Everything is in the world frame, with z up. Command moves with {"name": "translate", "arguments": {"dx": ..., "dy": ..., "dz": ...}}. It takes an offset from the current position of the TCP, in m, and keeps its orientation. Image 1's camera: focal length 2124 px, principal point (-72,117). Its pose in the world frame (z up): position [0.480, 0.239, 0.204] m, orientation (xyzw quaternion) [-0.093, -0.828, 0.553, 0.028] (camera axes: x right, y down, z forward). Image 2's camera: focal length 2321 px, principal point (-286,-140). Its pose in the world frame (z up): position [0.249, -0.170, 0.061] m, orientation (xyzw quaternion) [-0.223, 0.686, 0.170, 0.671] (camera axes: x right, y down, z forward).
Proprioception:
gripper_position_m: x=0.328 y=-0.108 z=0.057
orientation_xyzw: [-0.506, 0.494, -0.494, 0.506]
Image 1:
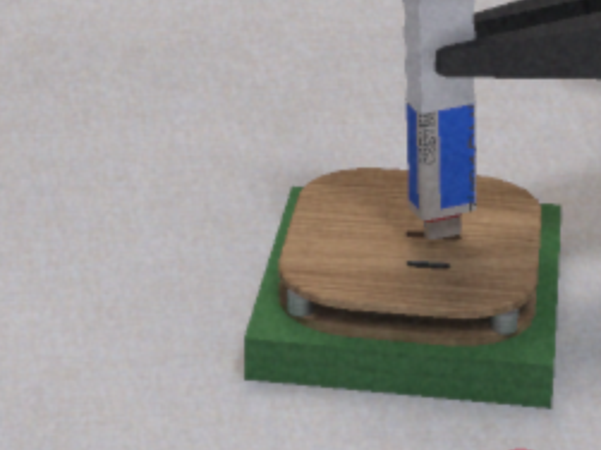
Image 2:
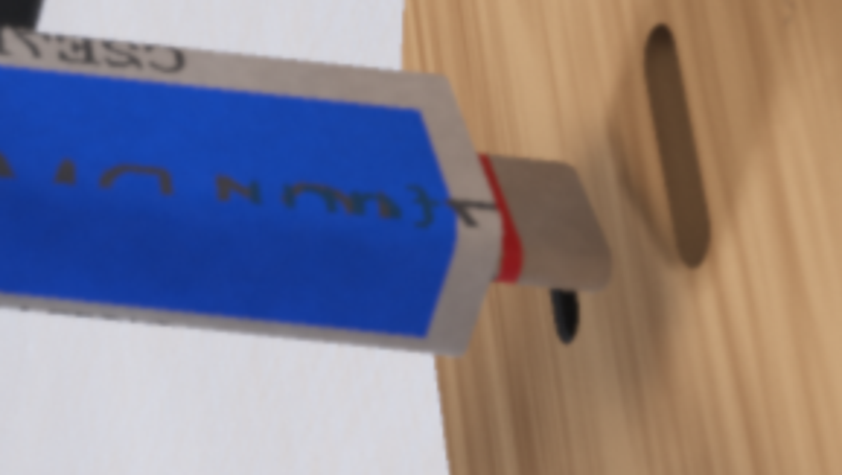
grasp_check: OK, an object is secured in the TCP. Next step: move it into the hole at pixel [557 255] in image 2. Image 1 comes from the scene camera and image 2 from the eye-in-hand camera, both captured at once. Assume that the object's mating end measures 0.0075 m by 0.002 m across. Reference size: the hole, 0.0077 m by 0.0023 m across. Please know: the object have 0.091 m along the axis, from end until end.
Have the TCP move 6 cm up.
{"name": "translate", "arguments": {"dx": 0.000, "dy": 0.000, "dz": 0.060}}
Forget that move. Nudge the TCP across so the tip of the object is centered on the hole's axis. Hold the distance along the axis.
{"name": "translate", "arguments": {"dx": 0.006, "dy": 0.007, "dz": 0.000}}
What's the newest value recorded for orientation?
[-0.506, 0.494, -0.494, 0.506]
